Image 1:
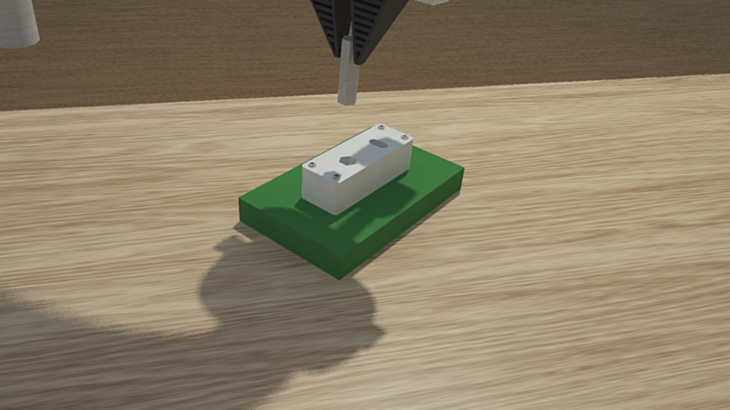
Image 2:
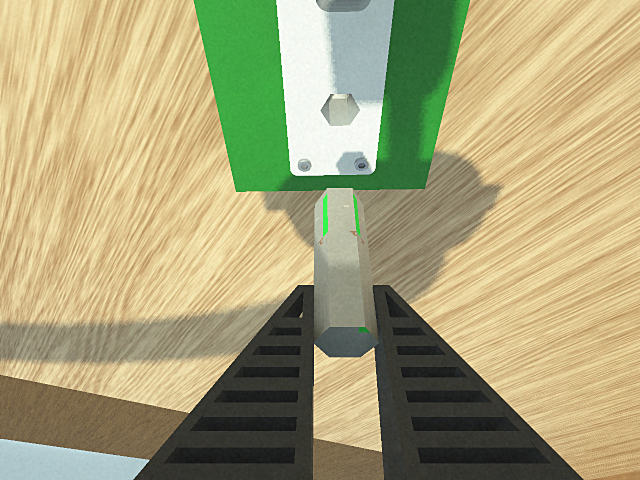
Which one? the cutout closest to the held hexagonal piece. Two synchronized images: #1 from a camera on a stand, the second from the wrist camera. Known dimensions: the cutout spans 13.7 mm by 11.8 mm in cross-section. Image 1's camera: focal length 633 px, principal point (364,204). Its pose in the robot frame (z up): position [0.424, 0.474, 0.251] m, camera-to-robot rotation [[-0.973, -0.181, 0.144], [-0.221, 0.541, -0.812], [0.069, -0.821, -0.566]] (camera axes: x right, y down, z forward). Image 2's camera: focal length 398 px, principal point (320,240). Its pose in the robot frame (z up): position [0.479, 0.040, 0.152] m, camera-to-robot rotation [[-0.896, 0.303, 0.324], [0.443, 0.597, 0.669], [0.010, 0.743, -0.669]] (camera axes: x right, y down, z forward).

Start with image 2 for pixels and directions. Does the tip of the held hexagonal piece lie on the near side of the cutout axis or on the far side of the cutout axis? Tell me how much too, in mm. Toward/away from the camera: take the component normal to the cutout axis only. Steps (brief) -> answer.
Image 2: tip at (339,204), cutout at (340,110)
Image 1: tip at (346,101), cutout at (348,160)
Let g be the gap along the axis, d the offset away from image 2's camera, and s the offset to the right in image 2
s ≈ -2.4 mm
In image 2 it looks 24.0 mm out along the axis: 0.5 g + 0.87 d + 0.01 s = 24.0
In image 1 it looks 38.0 mm out along the axis: 0.86 g - 0.43 d - 0.28 s = 38.0
Solving: g = 44.4 mm, d = 2.1 mm
=> far side, 2.1 mm
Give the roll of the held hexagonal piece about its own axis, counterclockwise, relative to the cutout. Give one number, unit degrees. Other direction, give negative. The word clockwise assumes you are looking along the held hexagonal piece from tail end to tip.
-1
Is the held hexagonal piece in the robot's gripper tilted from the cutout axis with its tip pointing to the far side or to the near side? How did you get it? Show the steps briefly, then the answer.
If it were straight, the held hexagonal piece would be seen about 43° from end-on
It's seen about 40° from end-on
Its tail end leans 43 - 40 = 3° to the near side, so its tip points to the far side
=> far side
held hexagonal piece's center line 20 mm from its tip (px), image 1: (349,72)
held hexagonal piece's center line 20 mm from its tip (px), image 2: (341,260)
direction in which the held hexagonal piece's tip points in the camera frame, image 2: [0.00, -0.71, 0.71]
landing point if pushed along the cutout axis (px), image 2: (333,116)
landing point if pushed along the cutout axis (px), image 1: (343,160)
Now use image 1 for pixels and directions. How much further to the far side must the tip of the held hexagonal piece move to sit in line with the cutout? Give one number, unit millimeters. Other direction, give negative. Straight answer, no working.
0.5
